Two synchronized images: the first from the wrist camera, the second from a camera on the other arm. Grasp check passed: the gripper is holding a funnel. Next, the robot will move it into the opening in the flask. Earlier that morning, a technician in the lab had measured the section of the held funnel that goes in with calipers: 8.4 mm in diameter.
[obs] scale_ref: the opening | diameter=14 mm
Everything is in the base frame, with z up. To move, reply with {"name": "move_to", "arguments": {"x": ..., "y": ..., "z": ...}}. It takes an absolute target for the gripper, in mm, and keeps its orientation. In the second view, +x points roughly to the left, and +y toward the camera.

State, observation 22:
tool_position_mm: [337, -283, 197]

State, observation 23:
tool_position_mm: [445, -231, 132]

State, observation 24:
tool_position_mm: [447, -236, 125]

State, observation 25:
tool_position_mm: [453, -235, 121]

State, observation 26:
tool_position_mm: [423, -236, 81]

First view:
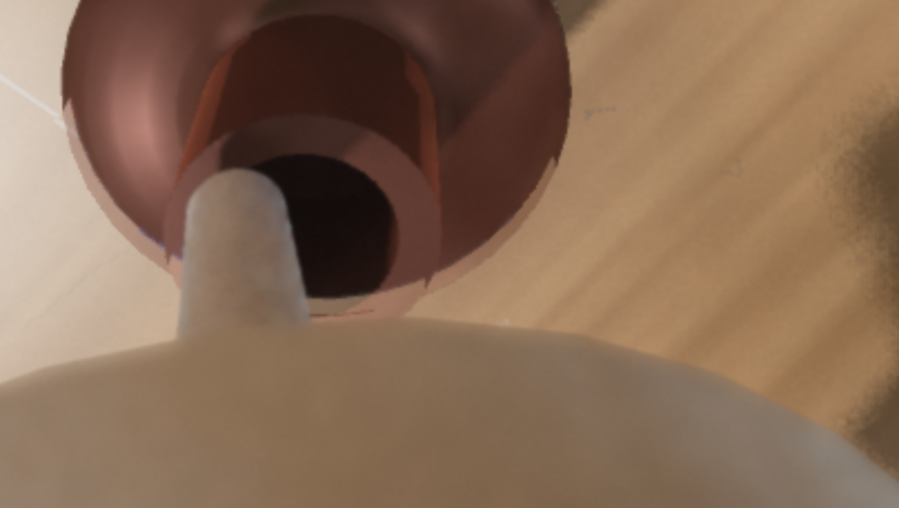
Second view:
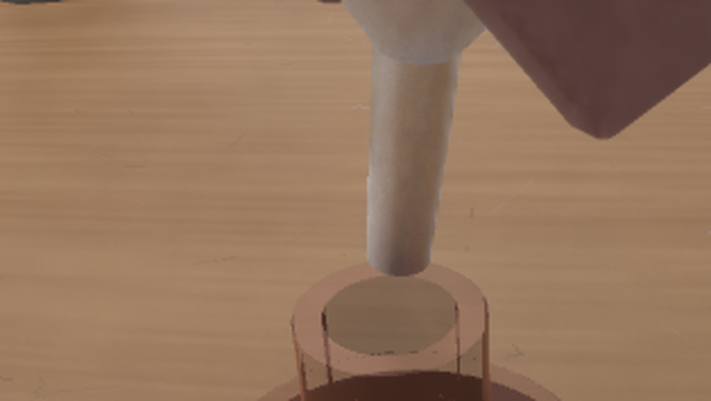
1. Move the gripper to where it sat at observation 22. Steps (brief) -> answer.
Now at [423, -236, 81]
Move by [-86, -47, 116]
x: 423 - 86 = 337
y: -236 - 47 = -283
z: 81 + 116 = 197
Final answer: {"name": "move_to", "arguments": {"x": 337, "y": -283, "z": 197}}
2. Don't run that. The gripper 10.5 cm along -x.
{"name": "move_to", "arguments": {"x": 318, "y": -236, "z": 81}}
